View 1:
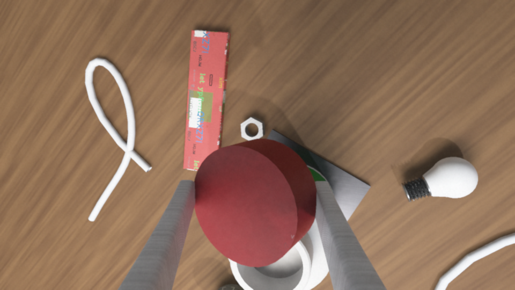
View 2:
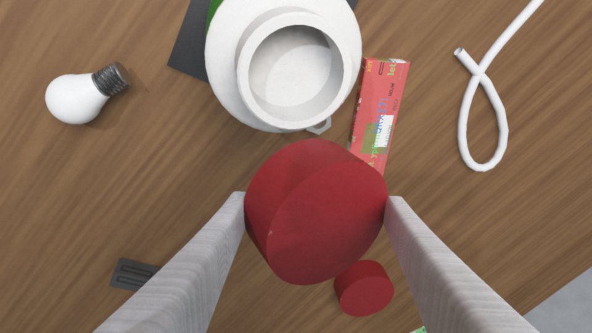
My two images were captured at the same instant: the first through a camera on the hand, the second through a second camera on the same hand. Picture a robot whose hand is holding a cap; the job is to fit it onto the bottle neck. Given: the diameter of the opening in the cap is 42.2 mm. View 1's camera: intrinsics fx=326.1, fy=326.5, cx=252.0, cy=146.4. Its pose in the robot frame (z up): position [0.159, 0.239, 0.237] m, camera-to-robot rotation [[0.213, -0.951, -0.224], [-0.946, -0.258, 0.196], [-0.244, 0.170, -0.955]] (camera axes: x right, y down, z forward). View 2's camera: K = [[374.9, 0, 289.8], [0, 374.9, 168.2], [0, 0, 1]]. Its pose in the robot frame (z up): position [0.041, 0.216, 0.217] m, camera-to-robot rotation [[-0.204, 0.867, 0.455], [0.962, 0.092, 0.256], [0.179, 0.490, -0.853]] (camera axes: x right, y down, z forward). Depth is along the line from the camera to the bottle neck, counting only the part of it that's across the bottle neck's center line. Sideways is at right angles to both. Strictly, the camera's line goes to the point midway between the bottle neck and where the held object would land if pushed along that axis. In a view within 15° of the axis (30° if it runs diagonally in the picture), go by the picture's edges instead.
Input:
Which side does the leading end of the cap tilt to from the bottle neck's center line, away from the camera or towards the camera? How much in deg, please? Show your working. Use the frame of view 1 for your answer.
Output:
Leading end at x=265, y=192
10 mm back along its center line: x=253, y=199
If it were straight, that would be at x=260, y=200
The difference has a component of 3.1 px away from the camera
At about 2.36 px/mm, that's 3.1 / 2.36 = 1.3 mm
Its tail end leans asin(1.3 / 10) = 7° that way, so its leading end points towards the camera
Answer: 7° towards
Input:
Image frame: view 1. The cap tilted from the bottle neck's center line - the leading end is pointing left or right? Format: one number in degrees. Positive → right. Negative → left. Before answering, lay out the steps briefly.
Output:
Leading end at x=265, y=192
10 mm back along its center line: x=253, y=199
If it were straight, that would be at x=260, y=200
The difference has a component of 7.0 px left
At about 2.54 px/mm, that's 7.0 / 2.54 = 2.8 mm
Its tail end leans asin(2.8 / 10) = 16° that way, so its leading end points right
Answer: +16
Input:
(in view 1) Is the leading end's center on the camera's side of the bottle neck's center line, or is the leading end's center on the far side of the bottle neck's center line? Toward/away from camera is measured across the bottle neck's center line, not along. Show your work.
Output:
View 1: leading end at x=265, y=192, bottle neck at x=268, y=264
View 2: leading end at x=302, y=198, bottle neck at x=297, y=76
Let g be the gap along the axis, d the offset away from view 1's camera, and s the offset to the right in view 1
s ≈ -15.2 mm
In view 1 it looks -25.9 mm out along the axis: 0.53 g + 0.85 d + 0.07 s = -25.9
In view 2 it looks 35.9 mm out along the axis: 0.33 g - 0.51 d - 0.79 s = 35.9
Solving: g = 13.9 mm, d = -37.9 mm
Answer: camera's side
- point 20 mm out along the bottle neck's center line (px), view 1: x=259, y=288
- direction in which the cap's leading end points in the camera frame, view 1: [0.53, -0.16, 0.83]
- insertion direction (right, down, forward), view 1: [0.24, -0.17, 0.95]
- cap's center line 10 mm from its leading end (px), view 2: x=316, y=212
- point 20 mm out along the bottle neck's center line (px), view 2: x=310, y=95
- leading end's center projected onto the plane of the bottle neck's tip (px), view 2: x=294, y=178
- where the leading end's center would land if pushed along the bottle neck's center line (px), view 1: x=271, y=183
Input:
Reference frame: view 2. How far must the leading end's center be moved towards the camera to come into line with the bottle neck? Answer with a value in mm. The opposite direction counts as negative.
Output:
+37.0
